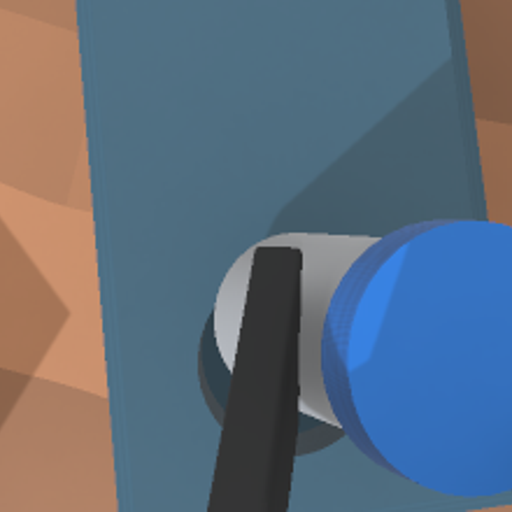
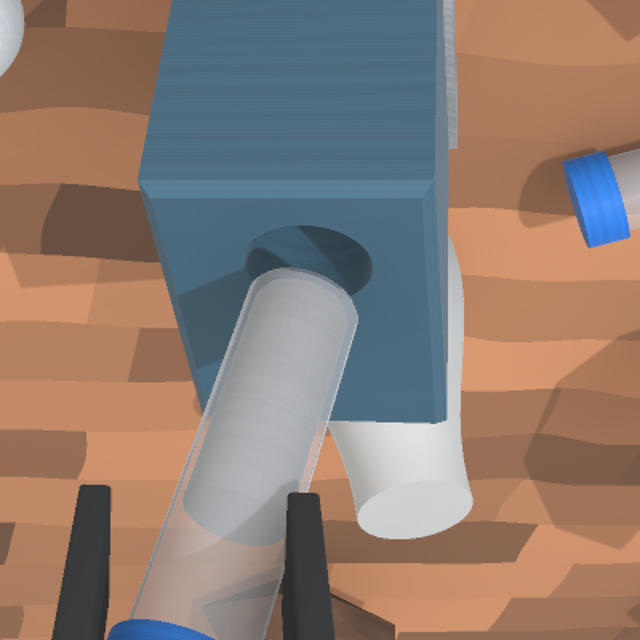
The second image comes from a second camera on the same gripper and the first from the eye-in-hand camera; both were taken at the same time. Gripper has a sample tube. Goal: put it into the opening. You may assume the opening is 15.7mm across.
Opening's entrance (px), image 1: (289, 359)
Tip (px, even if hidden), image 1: (291, 315)
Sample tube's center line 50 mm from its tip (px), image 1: (459, 353)
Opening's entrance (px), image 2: (307, 265)
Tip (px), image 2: (305, 300)
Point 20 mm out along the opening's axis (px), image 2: (295, 411)
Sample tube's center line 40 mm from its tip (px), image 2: (204, 605)
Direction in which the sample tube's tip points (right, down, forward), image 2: [0.30, -0.68, 0.67]
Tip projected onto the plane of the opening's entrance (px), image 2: (306, 282)
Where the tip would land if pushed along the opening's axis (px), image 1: (290, 315)
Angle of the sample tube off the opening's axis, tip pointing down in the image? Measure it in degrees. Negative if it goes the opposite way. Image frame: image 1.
-1
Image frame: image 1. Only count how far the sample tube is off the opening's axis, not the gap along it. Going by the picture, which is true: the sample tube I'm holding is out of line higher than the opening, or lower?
higher
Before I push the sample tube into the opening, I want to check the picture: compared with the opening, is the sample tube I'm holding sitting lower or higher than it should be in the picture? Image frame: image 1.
higher
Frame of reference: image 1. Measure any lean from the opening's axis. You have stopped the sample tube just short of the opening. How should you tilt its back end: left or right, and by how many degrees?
Left, 11°
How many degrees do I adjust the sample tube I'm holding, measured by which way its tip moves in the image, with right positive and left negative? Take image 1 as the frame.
11°
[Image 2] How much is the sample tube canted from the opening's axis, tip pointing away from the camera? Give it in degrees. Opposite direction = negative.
+1
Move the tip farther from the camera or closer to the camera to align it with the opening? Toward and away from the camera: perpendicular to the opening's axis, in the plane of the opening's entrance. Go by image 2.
Closer
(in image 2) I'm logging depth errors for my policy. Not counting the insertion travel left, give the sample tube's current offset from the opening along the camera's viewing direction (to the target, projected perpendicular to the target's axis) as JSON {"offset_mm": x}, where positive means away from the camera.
{"offset_mm": 3.6}
